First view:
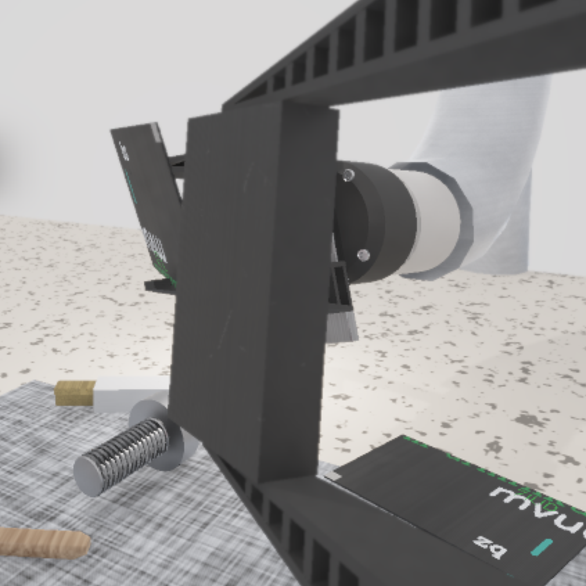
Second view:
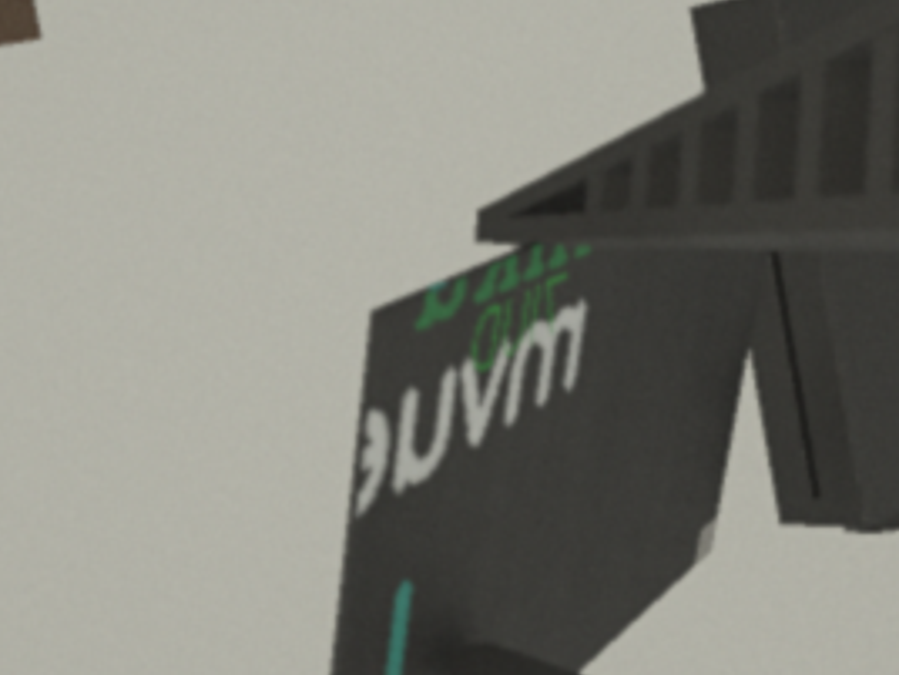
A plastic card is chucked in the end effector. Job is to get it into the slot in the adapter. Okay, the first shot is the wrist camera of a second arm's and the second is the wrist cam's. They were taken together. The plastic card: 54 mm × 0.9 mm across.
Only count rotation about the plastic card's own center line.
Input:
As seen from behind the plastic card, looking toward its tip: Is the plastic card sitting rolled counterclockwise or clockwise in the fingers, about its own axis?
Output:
clockwise

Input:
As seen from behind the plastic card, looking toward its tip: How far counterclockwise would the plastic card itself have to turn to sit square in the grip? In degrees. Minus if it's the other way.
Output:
13
